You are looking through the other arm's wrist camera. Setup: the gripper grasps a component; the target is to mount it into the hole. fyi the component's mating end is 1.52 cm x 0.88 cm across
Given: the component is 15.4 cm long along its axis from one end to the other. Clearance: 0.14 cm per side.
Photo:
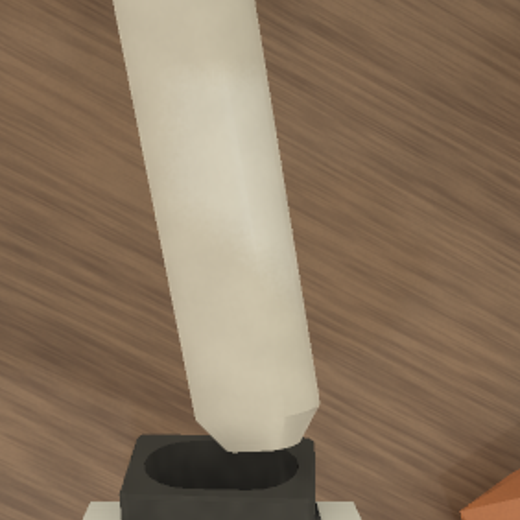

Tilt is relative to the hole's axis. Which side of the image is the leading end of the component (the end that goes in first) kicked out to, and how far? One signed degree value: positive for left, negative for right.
-10.2°
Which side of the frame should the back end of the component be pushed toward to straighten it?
Right
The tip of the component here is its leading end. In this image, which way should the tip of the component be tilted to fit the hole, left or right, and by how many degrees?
Left, 10.2 degrees
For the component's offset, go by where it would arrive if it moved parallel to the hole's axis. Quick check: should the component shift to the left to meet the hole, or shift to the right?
It should shift to the left.
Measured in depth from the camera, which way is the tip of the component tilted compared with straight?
Toward the camera
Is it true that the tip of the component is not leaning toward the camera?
No
